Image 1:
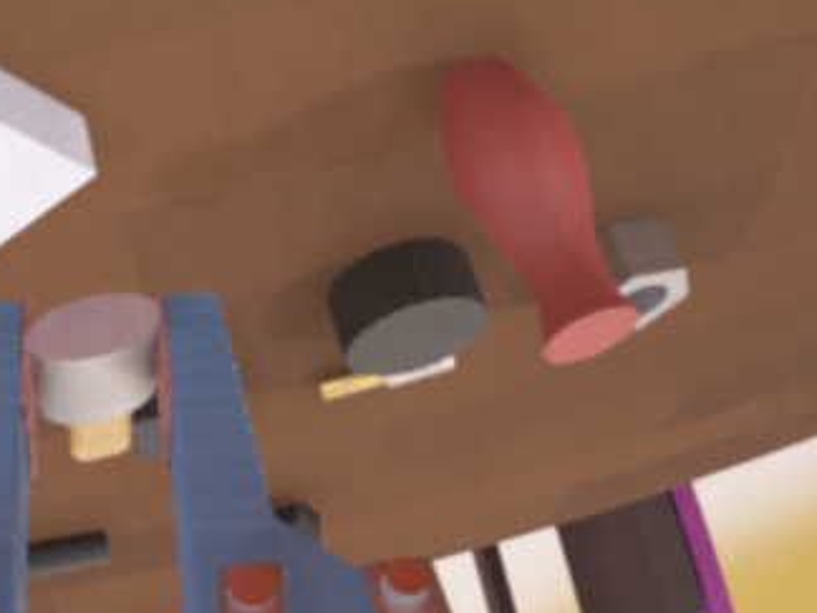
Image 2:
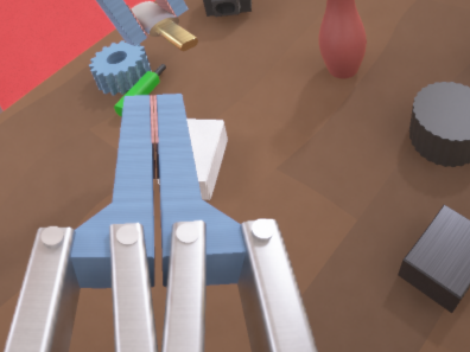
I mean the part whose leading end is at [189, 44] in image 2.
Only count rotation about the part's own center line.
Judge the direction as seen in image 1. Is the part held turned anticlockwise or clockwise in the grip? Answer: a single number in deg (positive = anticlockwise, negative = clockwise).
13
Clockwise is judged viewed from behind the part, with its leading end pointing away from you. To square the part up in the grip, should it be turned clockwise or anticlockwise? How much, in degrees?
13° clockwise
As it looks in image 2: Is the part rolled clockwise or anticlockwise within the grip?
clockwise
